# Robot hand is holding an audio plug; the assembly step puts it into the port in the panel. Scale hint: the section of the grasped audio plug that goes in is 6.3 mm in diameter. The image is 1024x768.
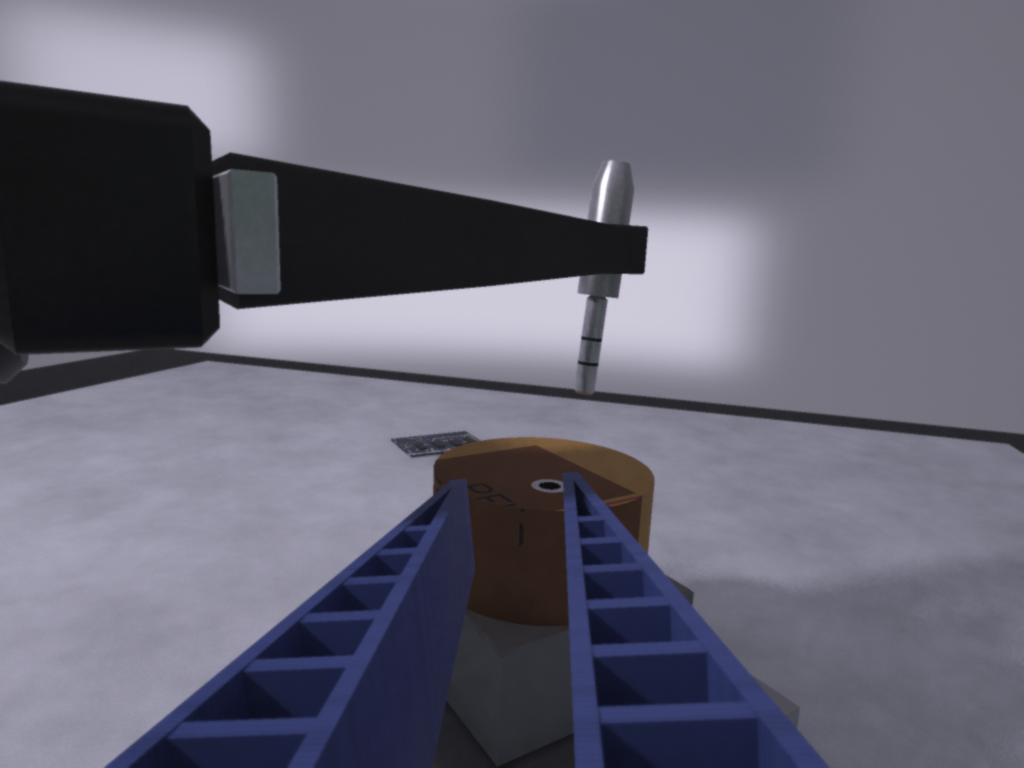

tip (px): (583, 393)
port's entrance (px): (549, 485)
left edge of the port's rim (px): (538, 485)
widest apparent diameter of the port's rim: 23 px
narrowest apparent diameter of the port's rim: 8 px
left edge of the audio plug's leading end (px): (576, 392)
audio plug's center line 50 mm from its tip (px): (607, 228)
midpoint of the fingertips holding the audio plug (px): (618, 249)
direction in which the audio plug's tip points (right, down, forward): [-0.12, 0.98, 0.17]
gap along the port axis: 2.78 cm
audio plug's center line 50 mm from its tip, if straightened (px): (594, 226)

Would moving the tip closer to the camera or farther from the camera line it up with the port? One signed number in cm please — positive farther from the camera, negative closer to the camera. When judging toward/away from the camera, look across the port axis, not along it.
-0.80

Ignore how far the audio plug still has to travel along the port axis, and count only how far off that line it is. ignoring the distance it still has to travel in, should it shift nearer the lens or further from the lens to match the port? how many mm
nearer the lens, 8.0 mm

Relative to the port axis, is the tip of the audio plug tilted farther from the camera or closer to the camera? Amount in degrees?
closer, 3°

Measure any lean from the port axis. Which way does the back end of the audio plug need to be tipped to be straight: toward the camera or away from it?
The back end needs to be tipped toward the camera.
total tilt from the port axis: 5°
